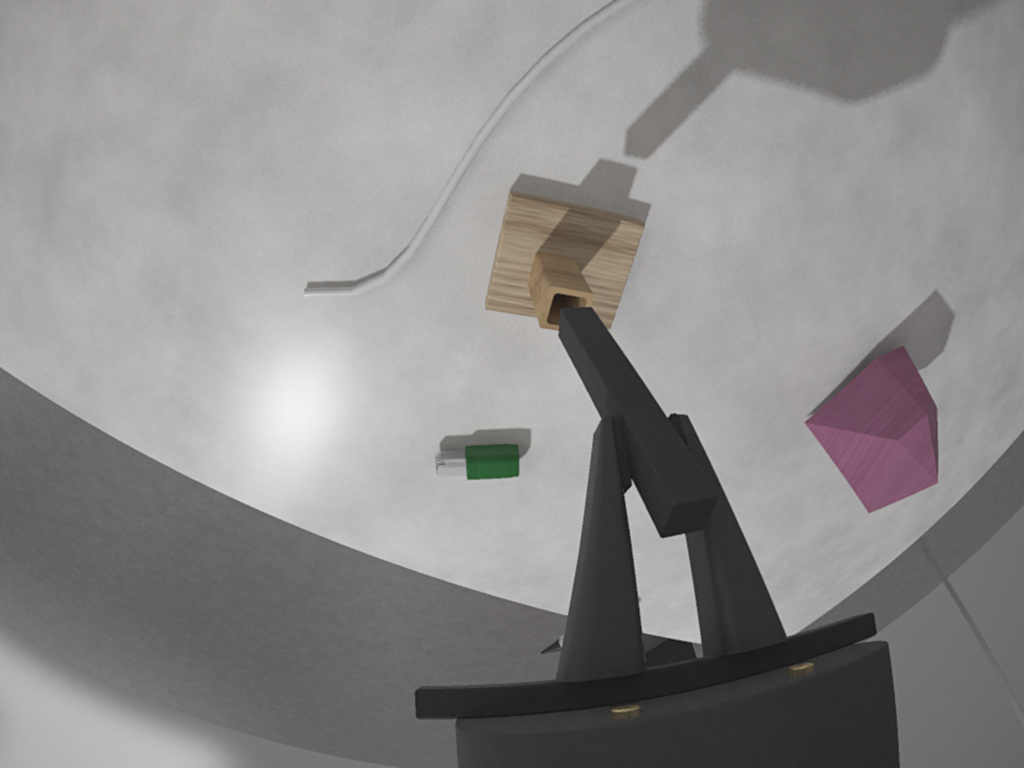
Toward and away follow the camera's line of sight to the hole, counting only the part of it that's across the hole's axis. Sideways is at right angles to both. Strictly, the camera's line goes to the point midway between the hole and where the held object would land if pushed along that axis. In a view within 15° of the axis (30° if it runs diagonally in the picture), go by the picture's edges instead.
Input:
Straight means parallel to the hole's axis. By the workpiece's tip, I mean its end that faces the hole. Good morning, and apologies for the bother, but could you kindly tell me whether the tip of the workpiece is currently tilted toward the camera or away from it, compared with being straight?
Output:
Toward

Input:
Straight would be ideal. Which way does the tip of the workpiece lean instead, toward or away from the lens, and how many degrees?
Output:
Toward the lens, 3°

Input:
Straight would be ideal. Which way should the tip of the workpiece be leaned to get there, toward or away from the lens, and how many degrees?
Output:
Away from the lens, 3°

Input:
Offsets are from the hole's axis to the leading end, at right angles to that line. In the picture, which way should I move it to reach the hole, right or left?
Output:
left

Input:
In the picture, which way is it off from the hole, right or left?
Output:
right

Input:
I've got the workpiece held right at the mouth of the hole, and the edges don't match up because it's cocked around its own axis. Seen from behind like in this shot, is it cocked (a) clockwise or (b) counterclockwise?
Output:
b

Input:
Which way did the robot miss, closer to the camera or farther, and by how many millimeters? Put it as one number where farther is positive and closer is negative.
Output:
-3.0 mm

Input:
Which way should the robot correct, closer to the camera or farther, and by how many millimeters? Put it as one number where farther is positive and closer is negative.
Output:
+3.0 mm

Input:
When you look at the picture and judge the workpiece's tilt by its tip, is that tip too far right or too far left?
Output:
The tip is too far left.
